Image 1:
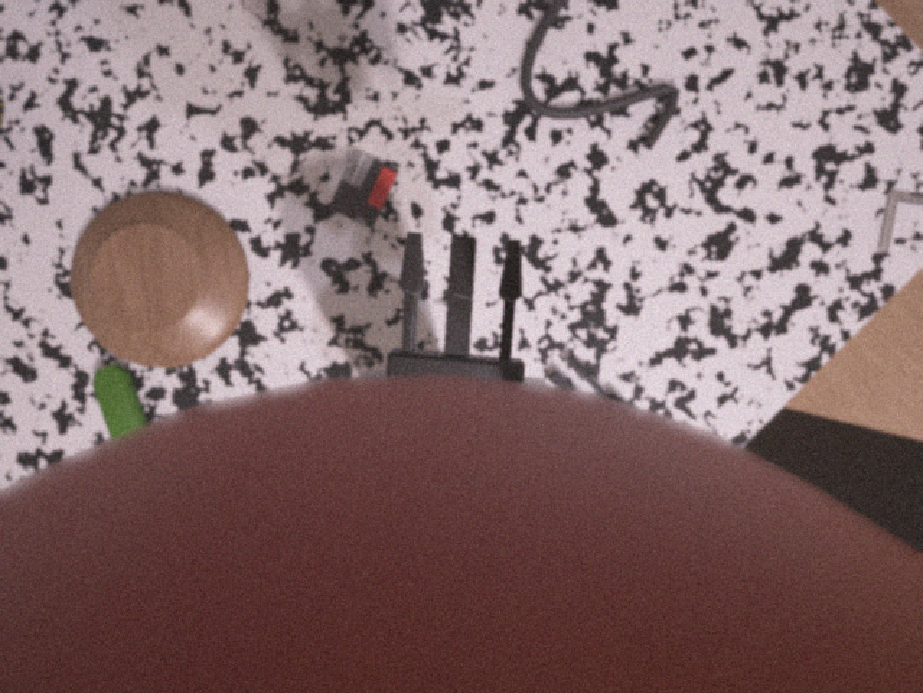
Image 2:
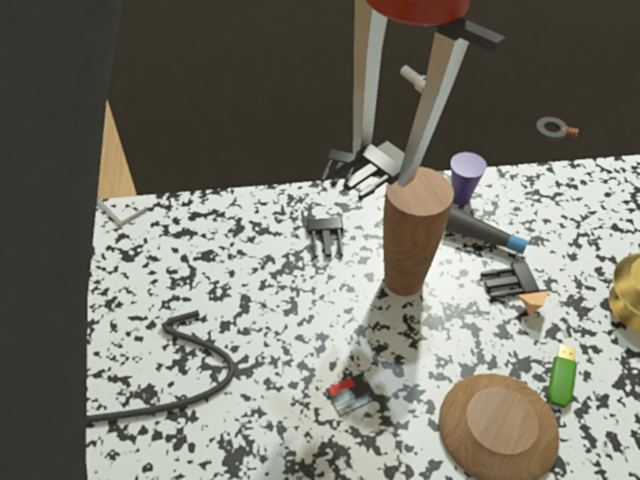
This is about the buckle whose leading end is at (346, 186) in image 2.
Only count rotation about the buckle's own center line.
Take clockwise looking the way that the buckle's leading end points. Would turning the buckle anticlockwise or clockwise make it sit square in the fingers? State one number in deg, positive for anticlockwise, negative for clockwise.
-6
